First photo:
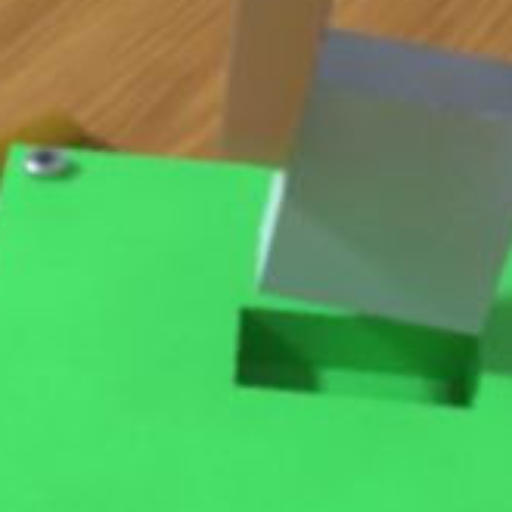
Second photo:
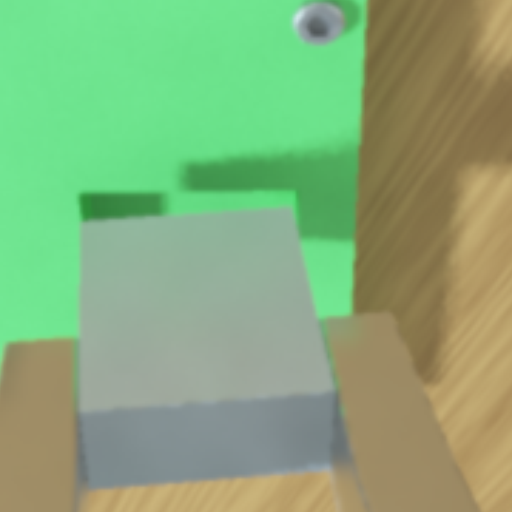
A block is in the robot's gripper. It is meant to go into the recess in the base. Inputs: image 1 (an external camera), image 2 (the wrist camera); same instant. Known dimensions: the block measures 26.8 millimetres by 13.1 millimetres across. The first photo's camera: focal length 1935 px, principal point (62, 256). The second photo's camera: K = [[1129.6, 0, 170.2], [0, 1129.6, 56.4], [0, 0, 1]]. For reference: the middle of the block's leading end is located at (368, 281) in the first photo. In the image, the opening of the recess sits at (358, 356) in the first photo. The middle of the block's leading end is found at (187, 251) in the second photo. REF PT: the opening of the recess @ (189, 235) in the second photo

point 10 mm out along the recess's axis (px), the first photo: (368, 290)
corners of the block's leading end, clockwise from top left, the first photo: (261, 229), (475, 271), (480, 336), (256, 293)
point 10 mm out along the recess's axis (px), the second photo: (187, 288)
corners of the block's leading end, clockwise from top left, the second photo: (79, 221), (291, 205), (290, 280), (87, 296)
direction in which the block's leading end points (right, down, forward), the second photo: [-0.06, -0.55, 0.83]
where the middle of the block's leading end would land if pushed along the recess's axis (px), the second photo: (189, 210)
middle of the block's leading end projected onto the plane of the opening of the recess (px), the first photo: (360, 333)
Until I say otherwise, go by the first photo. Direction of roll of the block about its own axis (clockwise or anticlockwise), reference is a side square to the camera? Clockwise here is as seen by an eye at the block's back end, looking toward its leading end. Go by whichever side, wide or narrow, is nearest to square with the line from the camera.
anticlockwise
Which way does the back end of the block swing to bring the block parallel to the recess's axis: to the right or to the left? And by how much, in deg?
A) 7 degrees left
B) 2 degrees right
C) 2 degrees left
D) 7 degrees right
A
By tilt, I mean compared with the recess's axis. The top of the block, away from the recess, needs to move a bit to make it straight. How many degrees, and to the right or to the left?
7° to the left
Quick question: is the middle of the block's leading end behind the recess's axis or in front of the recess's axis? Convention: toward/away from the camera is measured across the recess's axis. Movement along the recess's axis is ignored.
behind
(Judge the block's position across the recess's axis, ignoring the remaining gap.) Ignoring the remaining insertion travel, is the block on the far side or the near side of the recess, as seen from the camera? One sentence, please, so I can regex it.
It is on the far side.
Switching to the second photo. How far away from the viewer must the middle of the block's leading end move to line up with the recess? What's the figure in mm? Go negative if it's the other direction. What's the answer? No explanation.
+4.5
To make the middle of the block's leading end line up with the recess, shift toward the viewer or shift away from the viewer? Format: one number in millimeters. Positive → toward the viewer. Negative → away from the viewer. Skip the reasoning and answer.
-4.5
